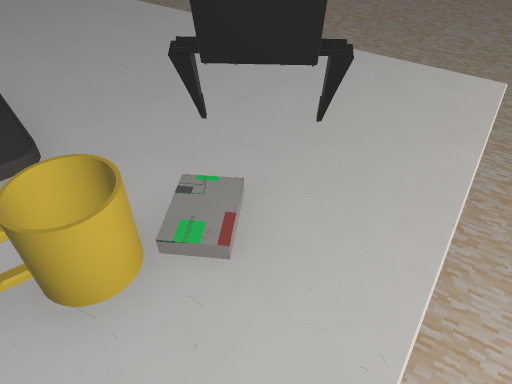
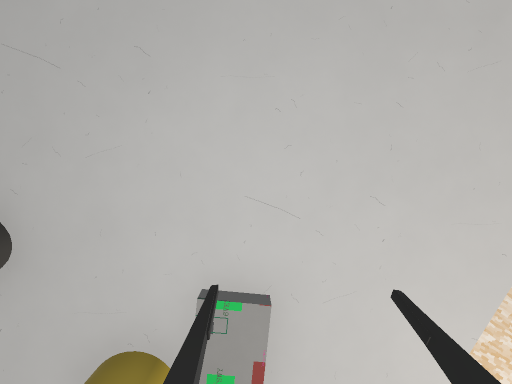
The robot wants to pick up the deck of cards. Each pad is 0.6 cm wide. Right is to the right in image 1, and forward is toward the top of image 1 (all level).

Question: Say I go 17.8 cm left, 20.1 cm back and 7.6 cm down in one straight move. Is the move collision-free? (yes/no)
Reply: no
